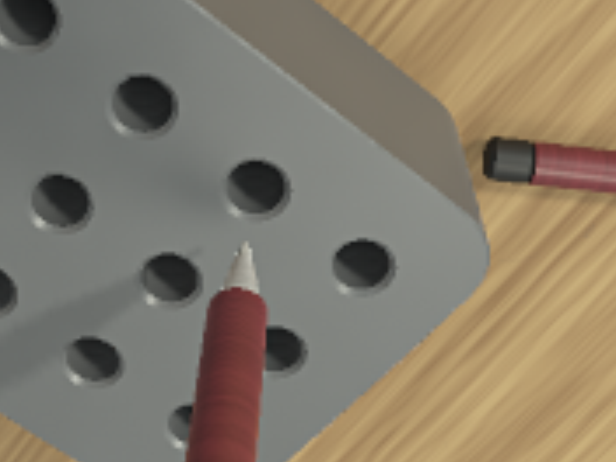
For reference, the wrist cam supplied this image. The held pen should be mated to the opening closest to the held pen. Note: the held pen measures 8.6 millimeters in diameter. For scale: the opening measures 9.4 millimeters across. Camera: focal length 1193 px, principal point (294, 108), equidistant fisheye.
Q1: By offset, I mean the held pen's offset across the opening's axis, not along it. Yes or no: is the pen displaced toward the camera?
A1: No
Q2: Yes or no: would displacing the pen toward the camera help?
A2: Yes
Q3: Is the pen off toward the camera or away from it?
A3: away
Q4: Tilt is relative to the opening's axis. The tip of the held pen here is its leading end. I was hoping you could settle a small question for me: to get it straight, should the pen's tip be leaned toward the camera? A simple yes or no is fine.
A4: No
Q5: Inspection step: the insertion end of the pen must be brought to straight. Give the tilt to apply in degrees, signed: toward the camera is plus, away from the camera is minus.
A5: -2°
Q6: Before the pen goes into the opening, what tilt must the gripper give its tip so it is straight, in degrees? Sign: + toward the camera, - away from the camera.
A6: -2°
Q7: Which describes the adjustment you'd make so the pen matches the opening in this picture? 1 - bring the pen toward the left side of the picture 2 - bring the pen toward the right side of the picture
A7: 2
